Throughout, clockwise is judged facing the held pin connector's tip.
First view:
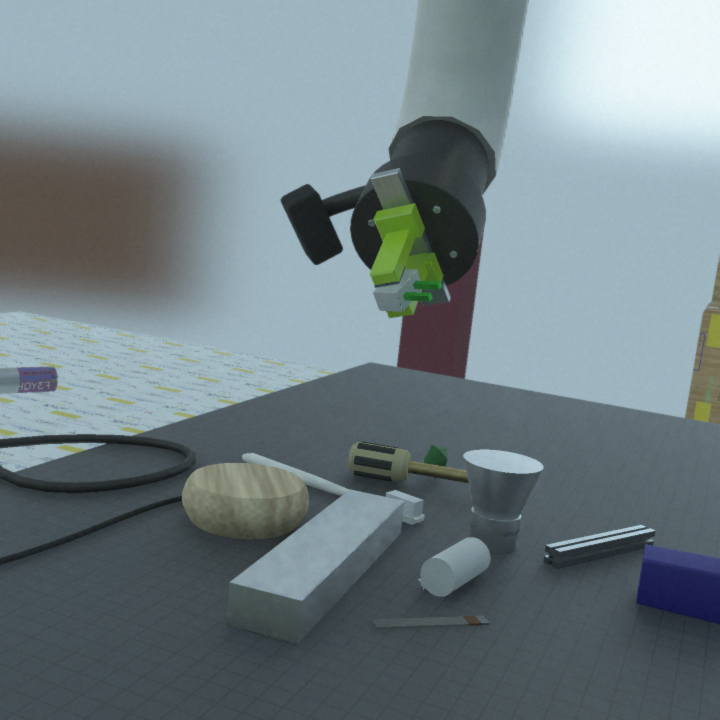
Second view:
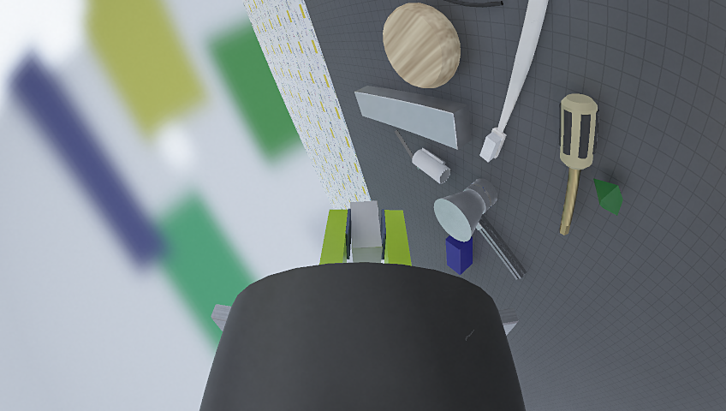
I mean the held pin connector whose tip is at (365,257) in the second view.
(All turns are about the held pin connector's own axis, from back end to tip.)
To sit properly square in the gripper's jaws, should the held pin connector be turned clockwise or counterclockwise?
counterclockwise
